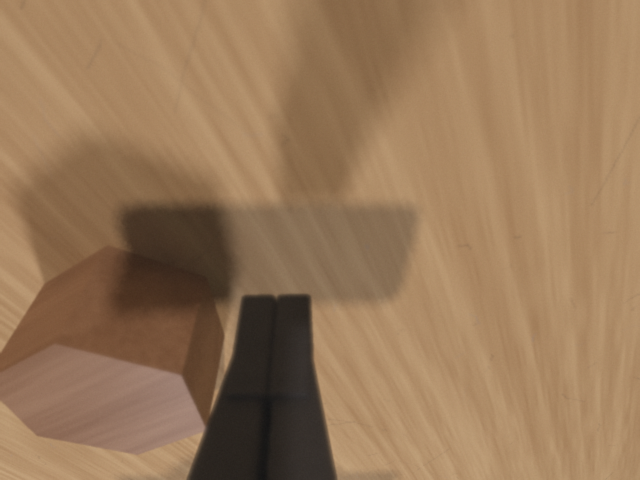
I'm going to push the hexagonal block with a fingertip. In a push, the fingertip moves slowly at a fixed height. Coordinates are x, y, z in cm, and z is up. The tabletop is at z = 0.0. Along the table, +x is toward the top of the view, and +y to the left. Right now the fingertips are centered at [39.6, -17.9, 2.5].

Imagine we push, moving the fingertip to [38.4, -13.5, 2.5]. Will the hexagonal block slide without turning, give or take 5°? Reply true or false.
false

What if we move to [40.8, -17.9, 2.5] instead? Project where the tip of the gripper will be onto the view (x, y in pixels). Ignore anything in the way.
[276, 289]

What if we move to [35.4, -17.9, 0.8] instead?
[290, 367]

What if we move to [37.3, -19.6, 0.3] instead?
[345, 314]

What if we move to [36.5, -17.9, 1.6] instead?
[288, 368]
